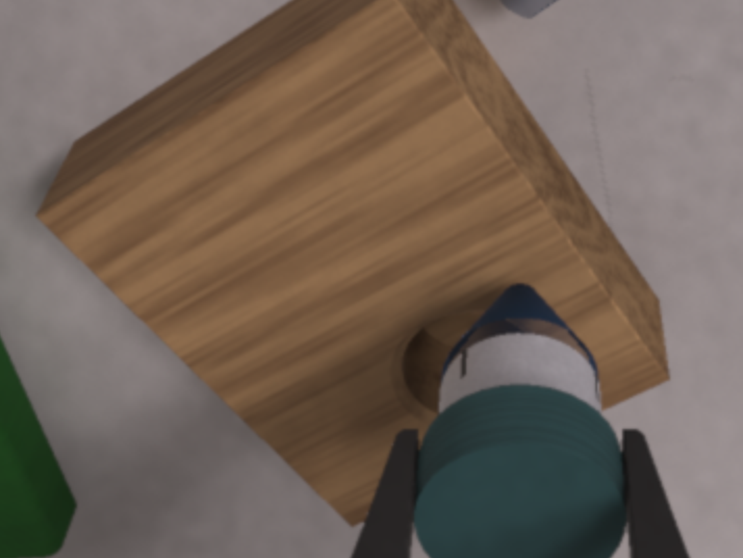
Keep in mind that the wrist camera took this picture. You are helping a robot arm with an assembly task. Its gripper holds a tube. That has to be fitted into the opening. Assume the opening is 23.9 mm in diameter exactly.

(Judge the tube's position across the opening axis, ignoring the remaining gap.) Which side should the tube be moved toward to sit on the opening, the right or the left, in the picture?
left
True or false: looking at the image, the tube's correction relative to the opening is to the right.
False
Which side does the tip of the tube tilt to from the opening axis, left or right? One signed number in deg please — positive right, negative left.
0
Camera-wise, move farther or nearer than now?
Farther
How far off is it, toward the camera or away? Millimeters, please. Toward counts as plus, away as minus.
+17 mm
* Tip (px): (520, 298)
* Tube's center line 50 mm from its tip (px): (520, 520)
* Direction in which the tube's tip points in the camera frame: [0.00, -0.65, 0.76]
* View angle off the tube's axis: 36°
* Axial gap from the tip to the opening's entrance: 0 mm
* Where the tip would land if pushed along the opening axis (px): (520, 297)
